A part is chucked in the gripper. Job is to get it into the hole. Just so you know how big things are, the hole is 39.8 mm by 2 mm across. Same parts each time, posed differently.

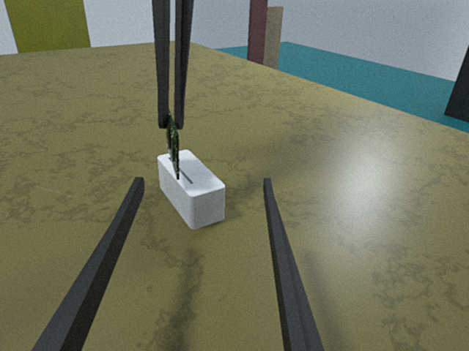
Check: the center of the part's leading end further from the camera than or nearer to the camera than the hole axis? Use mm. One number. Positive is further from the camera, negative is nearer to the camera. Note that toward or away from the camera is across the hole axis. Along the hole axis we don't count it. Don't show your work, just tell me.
-6.8
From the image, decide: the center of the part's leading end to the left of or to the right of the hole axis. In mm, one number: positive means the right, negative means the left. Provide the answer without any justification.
-4.4
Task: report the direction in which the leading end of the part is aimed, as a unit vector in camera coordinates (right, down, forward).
[-0.08, 0.81, 0.58]
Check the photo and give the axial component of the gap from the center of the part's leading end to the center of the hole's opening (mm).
10.1

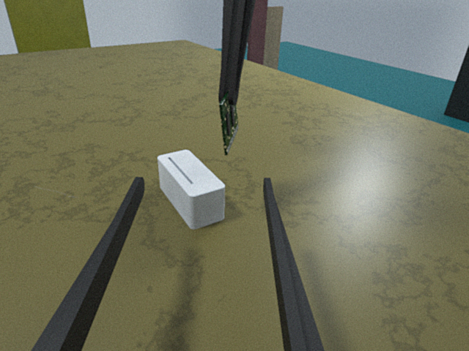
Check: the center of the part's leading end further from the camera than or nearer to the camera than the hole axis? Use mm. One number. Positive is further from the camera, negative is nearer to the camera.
-7.6
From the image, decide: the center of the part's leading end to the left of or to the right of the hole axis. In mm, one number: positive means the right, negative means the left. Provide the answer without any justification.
34.0
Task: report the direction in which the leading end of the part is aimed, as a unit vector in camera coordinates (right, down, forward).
[0.09, 0.86, 0.50]
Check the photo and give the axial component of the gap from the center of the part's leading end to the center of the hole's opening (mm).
24.8

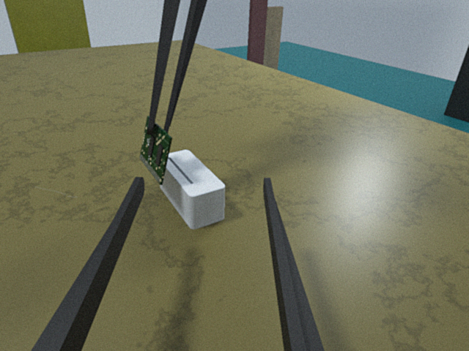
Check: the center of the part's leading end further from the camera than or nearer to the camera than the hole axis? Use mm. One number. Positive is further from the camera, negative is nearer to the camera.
-4.0
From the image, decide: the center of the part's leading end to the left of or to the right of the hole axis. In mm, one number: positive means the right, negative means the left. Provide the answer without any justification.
-19.3
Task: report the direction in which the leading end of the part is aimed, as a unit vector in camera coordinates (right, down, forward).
[-0.26, 0.90, 0.35]
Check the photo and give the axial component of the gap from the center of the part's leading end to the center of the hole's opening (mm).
3.0

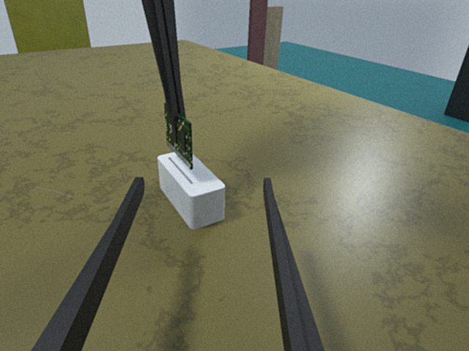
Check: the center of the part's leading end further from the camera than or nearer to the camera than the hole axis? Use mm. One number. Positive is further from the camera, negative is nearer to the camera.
0.0
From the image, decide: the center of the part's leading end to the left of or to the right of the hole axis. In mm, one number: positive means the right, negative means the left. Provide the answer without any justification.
0.0
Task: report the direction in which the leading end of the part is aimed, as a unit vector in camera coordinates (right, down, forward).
[-0.03, 0.86, 0.50]
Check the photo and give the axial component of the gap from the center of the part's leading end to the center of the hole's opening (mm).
10.1

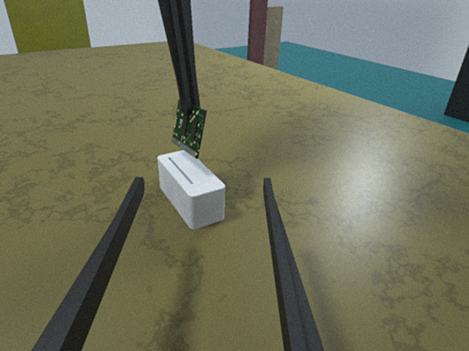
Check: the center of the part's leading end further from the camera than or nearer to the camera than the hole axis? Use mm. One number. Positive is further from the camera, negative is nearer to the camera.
6.5
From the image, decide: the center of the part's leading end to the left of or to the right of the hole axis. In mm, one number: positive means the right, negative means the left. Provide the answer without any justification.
3.4
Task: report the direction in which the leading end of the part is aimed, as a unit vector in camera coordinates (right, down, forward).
[-0.21, 0.94, 0.27]
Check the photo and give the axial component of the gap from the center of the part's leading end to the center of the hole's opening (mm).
11.5

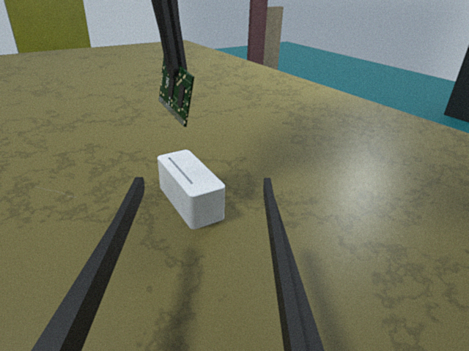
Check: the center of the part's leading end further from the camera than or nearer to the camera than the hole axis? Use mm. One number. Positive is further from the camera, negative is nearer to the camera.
6.5
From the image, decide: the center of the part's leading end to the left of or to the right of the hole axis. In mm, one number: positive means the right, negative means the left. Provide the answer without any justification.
-3.1
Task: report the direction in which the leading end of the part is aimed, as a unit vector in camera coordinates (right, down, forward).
[-0.21, 0.84, 0.50]
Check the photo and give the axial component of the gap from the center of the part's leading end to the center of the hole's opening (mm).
37.8

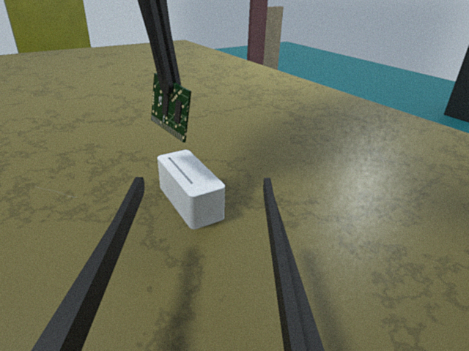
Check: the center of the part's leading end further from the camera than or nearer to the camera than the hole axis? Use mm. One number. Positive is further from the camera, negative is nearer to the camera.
-1.4
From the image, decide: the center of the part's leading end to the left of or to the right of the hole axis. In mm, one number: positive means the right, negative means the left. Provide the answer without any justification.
-6.4
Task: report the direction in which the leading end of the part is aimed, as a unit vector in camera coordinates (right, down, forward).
[-0.17, 0.89, 0.43]
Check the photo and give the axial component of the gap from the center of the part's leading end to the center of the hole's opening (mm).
29.4

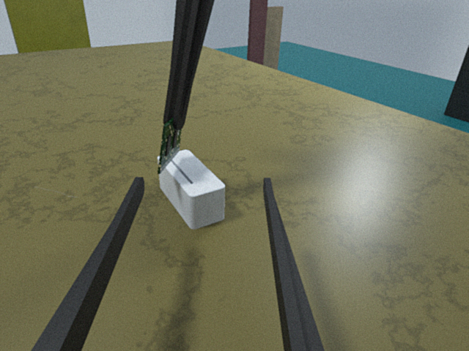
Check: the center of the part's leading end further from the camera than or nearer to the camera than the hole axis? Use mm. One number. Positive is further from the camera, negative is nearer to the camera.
-2.5
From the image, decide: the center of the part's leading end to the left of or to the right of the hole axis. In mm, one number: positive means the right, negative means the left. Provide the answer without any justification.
-6.8
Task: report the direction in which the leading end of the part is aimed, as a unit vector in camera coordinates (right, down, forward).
[-0.20, 0.89, 0.41]
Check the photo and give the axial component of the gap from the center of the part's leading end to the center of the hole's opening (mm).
7.7
